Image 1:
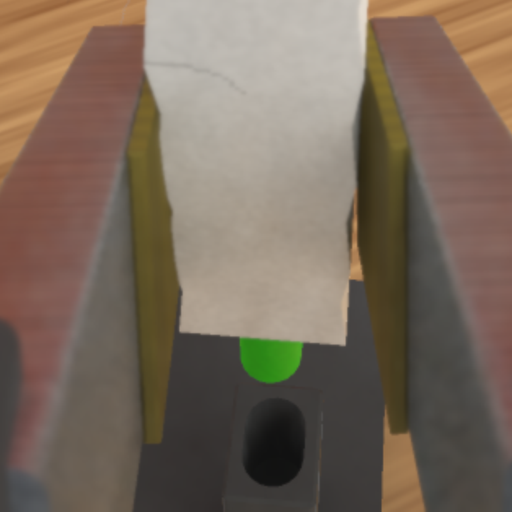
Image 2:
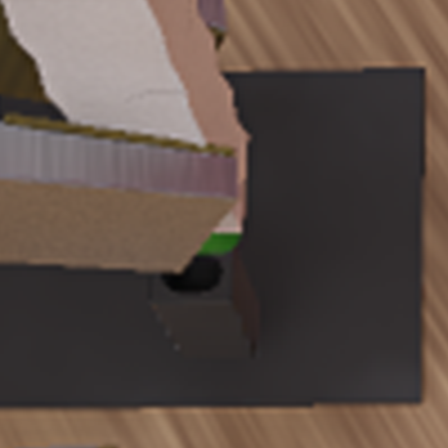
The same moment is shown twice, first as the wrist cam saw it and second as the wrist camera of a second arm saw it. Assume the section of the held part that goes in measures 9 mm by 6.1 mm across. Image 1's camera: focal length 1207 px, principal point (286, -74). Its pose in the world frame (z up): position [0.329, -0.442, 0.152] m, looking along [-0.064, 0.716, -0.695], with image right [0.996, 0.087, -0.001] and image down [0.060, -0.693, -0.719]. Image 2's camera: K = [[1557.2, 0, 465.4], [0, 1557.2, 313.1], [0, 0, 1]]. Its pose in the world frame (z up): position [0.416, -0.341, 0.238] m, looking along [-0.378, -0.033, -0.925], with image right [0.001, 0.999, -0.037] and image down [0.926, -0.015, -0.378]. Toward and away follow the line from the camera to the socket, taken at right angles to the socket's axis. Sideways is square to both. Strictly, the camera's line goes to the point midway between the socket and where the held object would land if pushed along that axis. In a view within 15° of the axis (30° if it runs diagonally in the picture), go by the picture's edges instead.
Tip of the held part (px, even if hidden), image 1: (272, 341)
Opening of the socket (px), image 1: (274, 441)
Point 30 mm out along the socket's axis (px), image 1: (271, 296)
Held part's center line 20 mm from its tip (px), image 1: (270, 234)
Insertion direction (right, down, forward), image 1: [0.00, 0.72, 0.70]
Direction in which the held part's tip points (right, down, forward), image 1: [0.00, 0.72, 0.70]
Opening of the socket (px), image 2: (192, 272)
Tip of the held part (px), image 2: (209, 234)
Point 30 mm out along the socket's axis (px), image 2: (146, 181)
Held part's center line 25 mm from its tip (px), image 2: (172, 151)
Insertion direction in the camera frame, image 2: [0.04, 0.38, 0.93]
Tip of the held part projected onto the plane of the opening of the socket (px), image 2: (225, 268)
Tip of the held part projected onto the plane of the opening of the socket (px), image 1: (273, 395)

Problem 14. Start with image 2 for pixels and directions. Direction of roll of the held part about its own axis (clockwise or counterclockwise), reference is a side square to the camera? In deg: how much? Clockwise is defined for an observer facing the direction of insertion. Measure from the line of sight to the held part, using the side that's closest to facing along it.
25 degrees clockwise

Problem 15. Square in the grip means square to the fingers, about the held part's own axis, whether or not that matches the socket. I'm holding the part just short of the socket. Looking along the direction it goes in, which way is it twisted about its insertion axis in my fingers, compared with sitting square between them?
Clockwise

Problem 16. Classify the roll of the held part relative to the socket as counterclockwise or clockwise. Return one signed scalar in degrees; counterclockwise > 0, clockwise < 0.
0
